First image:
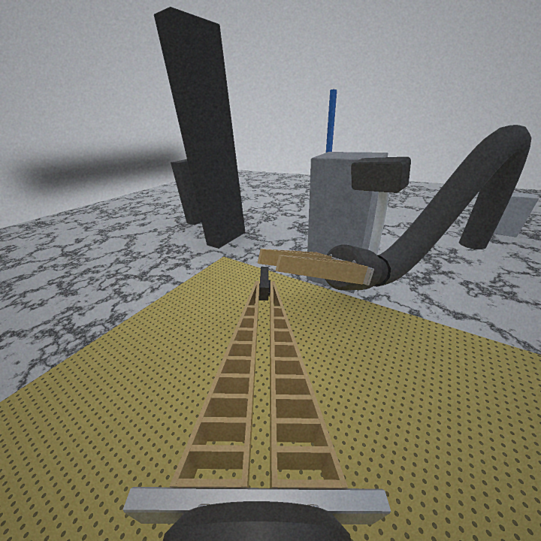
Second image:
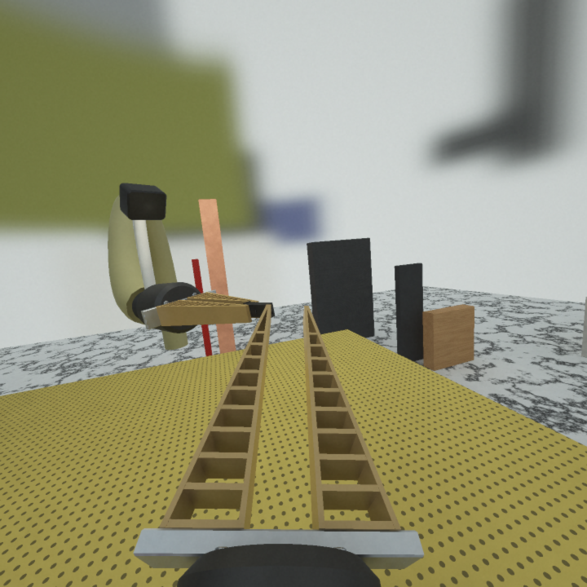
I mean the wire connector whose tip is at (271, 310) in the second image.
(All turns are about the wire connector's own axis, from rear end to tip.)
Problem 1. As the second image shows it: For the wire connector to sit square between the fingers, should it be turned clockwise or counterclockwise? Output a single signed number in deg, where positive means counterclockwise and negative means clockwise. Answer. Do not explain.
0
